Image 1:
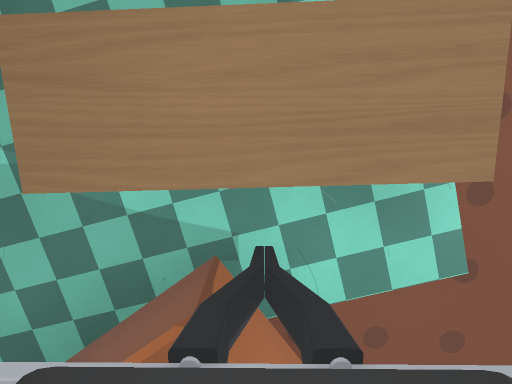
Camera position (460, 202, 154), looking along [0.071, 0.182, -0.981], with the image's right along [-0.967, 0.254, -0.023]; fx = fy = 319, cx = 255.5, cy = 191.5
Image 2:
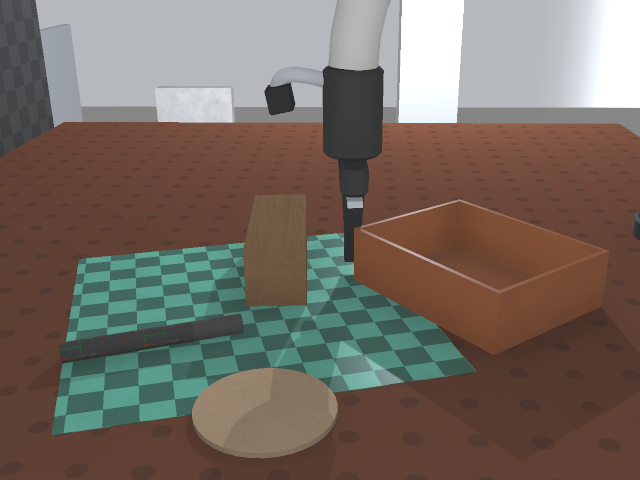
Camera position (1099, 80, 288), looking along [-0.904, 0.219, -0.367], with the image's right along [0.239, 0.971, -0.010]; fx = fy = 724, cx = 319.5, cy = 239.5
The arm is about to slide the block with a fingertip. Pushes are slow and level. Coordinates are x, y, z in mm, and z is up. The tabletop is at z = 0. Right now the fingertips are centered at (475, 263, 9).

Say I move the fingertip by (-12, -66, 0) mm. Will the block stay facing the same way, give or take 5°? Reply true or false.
true
